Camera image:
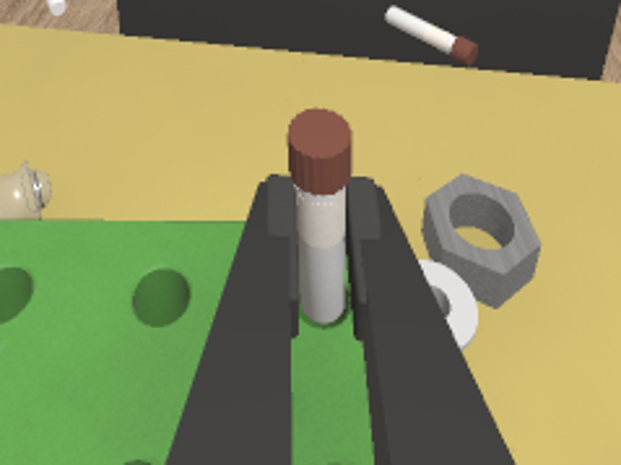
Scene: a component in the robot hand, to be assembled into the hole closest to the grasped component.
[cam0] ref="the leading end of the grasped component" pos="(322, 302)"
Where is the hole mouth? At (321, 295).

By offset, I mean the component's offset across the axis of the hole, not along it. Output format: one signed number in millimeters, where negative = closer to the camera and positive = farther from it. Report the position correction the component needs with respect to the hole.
2
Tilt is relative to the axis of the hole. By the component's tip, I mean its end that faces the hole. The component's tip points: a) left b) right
b
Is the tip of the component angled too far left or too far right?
Too far right
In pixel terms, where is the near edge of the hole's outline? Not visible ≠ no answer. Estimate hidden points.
(319, 325)
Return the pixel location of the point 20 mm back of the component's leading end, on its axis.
(321, 234)
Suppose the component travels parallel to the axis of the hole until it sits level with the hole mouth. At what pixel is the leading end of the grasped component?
(322, 304)
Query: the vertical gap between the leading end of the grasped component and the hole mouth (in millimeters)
1
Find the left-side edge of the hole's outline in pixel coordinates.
(292, 291)
